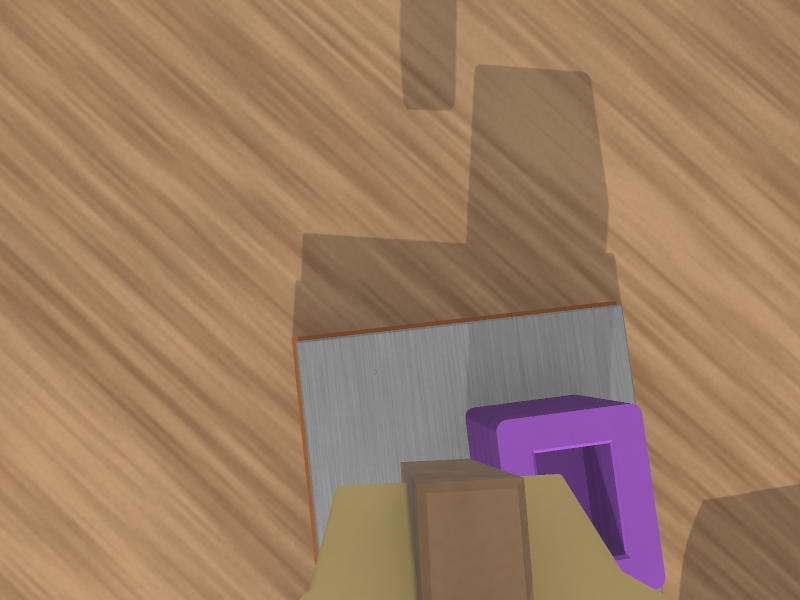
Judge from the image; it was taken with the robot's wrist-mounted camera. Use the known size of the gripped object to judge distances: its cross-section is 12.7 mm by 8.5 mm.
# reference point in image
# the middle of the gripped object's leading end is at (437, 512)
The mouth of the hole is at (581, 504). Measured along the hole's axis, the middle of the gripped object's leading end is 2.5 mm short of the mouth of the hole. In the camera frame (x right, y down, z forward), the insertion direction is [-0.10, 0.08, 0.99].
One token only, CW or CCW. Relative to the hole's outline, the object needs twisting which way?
CCW
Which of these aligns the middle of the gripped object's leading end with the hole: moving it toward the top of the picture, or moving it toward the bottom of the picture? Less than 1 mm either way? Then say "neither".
neither
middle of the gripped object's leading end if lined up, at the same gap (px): (588, 508)
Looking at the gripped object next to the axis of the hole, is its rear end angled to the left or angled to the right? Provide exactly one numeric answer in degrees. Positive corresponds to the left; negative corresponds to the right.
3
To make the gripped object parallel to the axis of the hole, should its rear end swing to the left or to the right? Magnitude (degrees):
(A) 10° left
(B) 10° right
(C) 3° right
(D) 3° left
C
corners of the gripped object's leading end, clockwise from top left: (406, 467), (462, 464), (468, 559), (410, 562)
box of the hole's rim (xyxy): [535, 443, 626, 567]
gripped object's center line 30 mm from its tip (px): (472, 562)
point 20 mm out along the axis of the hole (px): (655, 549)
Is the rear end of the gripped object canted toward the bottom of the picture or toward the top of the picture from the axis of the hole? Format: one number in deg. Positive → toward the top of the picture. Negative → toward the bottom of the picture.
6
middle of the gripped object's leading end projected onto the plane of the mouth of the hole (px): (434, 508)
